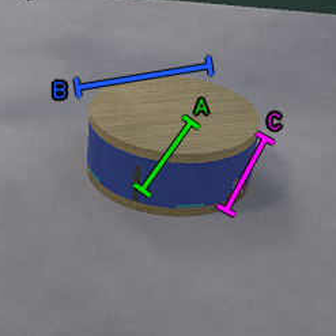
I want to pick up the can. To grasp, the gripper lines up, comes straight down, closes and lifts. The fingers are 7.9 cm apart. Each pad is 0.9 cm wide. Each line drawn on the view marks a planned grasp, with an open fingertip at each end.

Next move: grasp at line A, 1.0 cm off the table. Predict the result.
A finger hits the can on the way in.
